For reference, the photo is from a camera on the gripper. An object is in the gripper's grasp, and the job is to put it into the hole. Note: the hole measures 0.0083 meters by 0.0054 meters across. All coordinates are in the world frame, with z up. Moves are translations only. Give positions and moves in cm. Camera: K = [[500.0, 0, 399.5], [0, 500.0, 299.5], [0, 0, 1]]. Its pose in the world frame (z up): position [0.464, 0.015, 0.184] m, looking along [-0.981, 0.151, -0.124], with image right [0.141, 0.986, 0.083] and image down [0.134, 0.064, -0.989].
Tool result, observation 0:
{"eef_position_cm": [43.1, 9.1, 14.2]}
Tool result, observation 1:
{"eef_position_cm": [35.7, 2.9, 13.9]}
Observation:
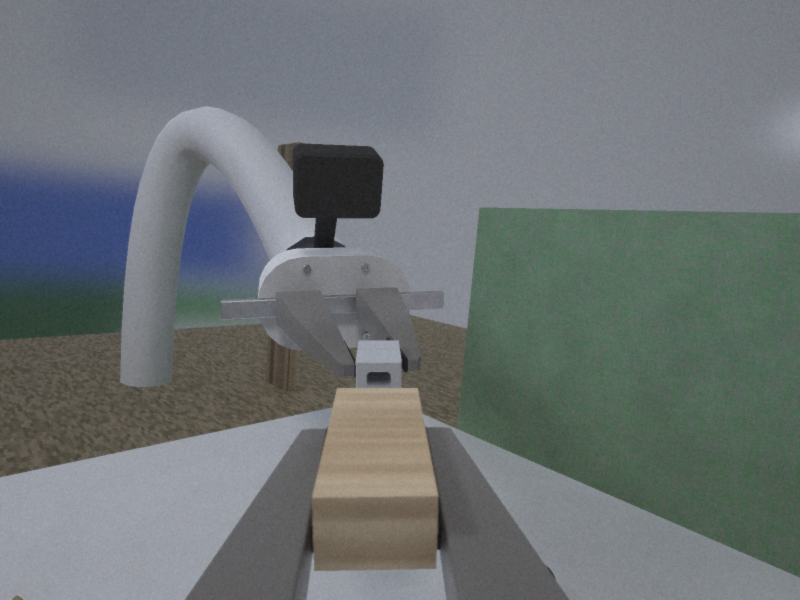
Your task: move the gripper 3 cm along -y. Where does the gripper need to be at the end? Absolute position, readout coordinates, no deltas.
[35.7, -0.1, 13.9]
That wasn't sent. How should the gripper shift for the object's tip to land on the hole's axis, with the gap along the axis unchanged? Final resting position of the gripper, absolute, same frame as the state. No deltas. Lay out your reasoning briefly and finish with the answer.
Now at [35.7, 2.9, 13.9]
Move by [-0.1, 0.1, -0.9]
x: 35.7 - 0.1 = 35.6
y: 2.9 + 0.1 = 3.0
z: 13.9 - 0.9 = 13.0
Answer: [35.6, 3.0, 13.0]
